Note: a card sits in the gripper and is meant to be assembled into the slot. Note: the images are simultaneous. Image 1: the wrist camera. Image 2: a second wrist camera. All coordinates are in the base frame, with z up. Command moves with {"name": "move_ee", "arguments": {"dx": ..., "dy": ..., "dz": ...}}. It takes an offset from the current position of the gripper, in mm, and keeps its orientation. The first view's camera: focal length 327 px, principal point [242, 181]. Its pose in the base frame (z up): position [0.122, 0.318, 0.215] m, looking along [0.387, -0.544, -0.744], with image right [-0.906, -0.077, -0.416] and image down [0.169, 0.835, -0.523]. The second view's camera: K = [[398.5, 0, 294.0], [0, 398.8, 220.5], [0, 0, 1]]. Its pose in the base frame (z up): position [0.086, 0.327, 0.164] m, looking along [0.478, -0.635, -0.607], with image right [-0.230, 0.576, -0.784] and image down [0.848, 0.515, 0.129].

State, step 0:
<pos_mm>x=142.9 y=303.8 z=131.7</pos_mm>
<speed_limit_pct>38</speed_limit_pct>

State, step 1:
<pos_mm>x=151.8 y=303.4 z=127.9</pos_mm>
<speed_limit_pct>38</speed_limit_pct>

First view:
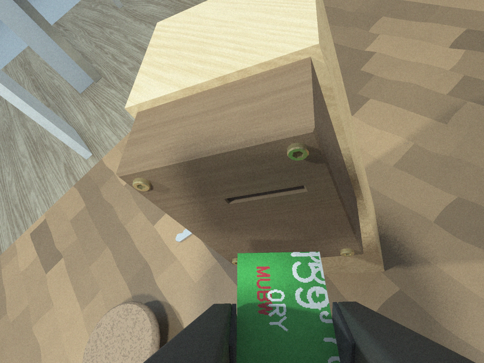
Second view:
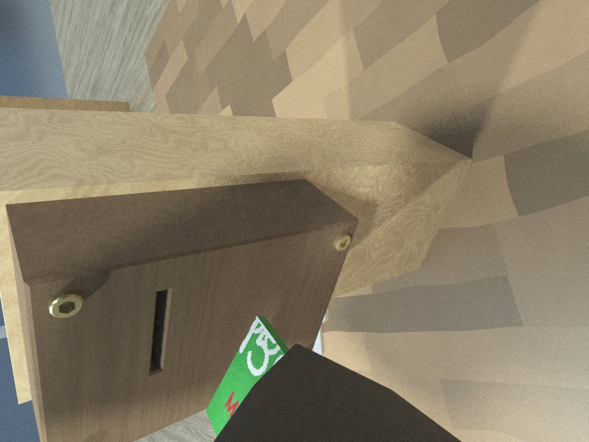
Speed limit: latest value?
38%
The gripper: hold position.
{"name": "move_ee", "arguments": {"dx": 0.0, "dy": 0.0, "dz": 0.0}}
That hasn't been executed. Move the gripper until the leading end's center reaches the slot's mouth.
{"name": "move_ee", "arguments": {"dx": 0.9, "dy": -14.3, "dz": 10.5}}
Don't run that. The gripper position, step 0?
x=142.9 y=303.8 z=131.7
